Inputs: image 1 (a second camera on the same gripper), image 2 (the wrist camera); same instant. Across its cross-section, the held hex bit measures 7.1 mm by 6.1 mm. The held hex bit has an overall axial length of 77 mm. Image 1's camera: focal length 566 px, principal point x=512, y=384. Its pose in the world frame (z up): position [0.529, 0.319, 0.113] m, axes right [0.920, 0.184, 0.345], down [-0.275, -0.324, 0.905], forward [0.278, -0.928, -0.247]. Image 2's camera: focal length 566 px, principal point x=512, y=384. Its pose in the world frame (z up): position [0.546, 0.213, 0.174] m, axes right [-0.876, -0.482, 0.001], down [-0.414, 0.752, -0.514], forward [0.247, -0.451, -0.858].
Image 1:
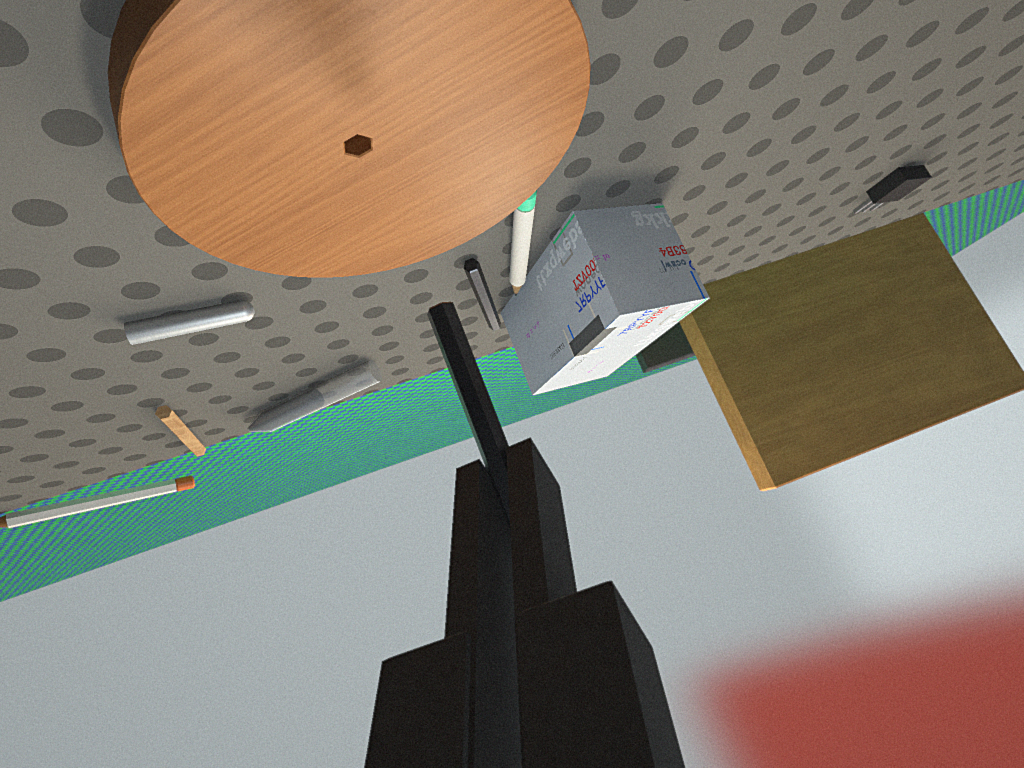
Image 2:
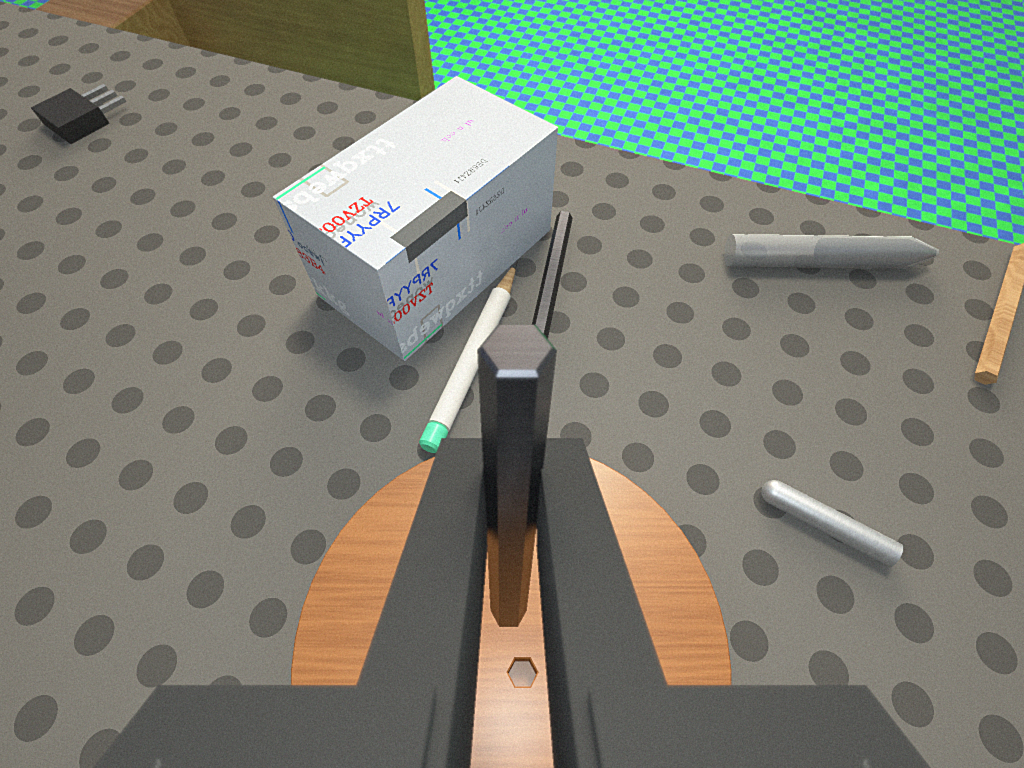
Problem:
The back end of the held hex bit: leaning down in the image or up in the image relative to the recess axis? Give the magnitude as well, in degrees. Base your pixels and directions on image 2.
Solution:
7° up
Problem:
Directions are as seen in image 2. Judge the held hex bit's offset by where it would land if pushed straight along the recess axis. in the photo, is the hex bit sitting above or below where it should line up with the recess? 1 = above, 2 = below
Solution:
1
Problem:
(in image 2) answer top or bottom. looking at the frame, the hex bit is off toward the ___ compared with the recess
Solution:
top
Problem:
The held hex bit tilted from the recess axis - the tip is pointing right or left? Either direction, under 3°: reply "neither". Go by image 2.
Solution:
neither
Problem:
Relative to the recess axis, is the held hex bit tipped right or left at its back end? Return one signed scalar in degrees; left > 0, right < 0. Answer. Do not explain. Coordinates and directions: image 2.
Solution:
-1
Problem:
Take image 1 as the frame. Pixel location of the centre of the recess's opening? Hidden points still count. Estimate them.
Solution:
x=358, y=146
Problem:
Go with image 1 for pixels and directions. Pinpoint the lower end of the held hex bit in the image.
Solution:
x=439, y=306
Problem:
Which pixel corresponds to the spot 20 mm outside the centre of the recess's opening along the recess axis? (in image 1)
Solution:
x=381, y=214
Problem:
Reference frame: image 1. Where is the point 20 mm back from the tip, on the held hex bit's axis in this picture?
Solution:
x=469, y=384
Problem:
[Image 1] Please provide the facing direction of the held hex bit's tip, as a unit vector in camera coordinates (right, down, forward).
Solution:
[-0.37, -0.92, 0.12]
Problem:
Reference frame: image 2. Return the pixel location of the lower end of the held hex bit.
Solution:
x=508, y=611
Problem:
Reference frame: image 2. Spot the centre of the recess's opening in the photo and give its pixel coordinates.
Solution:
x=522, y=672
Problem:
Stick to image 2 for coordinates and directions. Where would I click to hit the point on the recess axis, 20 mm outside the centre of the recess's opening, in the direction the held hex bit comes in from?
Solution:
x=524, y=665
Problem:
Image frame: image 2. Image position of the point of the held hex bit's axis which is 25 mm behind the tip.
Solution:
x=510, y=564
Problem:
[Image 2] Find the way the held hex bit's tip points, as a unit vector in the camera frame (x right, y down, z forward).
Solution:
[-0.01, 0.62, 0.79]
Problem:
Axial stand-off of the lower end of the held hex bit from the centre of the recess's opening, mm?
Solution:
44.4 mm
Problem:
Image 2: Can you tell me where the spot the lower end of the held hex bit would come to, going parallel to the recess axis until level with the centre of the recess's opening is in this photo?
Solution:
x=509, y=639
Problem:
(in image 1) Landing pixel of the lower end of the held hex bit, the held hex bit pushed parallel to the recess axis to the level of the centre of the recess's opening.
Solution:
x=385, y=156
